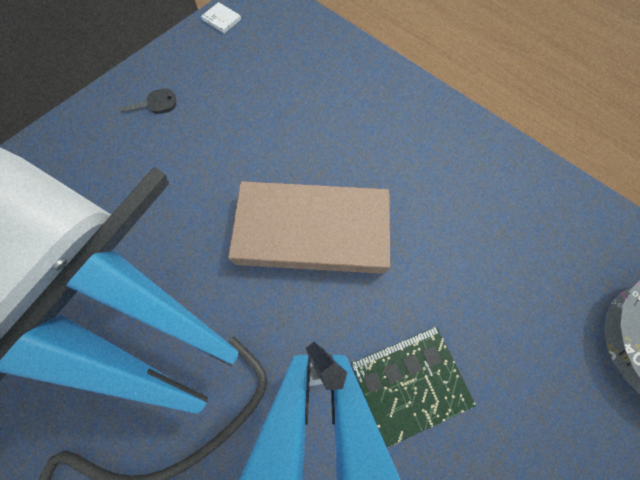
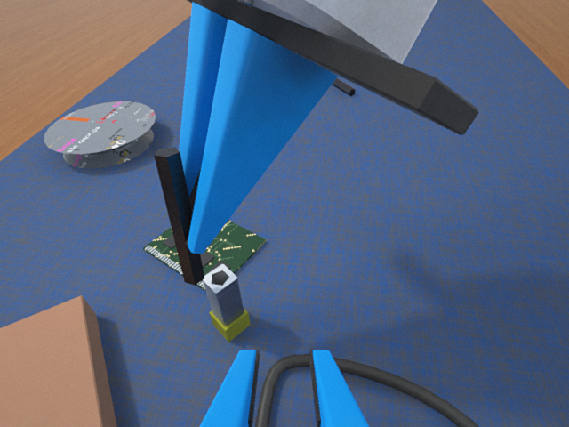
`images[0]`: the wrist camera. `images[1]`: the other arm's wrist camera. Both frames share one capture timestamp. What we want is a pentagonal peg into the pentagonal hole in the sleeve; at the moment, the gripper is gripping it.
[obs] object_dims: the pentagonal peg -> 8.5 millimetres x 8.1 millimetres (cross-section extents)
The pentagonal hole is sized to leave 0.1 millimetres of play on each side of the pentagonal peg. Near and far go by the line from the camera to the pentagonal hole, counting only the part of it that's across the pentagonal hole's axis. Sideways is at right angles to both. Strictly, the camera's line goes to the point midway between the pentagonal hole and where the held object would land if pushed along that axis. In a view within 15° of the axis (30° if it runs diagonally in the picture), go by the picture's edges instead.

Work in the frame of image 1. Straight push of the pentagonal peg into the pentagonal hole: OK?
Not yet. Swing the pentagonal peg's tail end 7.6 deg left and 5.8 deg up in the image, pivoting on its tip. Roll it 10.4 deg counterclockwise, as seen from its tail end. Shift the pentagonal peg 1 mm right and 11 mm down in the image. Then guide it straight in.
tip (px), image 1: [313, 350]
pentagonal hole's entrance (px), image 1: [316, 371]
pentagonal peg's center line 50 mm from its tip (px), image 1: [330, 372]
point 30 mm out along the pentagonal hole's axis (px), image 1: [316, 379]
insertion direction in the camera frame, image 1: [0.00, 0.31, 0.95]
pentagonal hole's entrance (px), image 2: [219, 278]
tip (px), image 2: [194, 278]
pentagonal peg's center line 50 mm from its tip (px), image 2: [171, 172]
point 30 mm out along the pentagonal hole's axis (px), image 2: [207, 232]
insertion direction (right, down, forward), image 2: [0.03, 0.73, 0.68]
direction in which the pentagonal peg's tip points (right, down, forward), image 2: [0.02, 0.84, 0.55]
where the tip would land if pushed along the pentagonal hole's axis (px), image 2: [199, 291]
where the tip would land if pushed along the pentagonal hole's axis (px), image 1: [314, 349]
